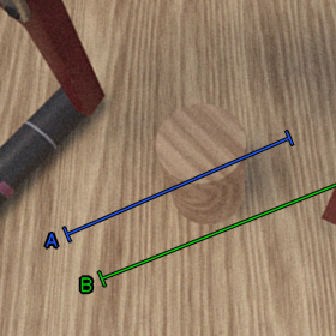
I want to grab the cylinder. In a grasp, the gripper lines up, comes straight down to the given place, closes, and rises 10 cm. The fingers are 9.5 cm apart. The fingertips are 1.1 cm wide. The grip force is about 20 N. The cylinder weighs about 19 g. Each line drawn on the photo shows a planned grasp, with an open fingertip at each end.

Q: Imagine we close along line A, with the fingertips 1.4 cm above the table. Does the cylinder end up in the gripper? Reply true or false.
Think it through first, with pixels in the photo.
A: Open fingertips: [67, 234] and [289, 137]
Way in: clear.
The fingers overlap it by 2.8 cm from their tips.
Width at the pads: 3.0 cm
Once gripped, the pads press on it head-on.
Weight: about 19 g
Center of mass: [205, 168], 0.1 cm horizontally from the middle of where it's gripped
The pads can hold that.
Answer: true
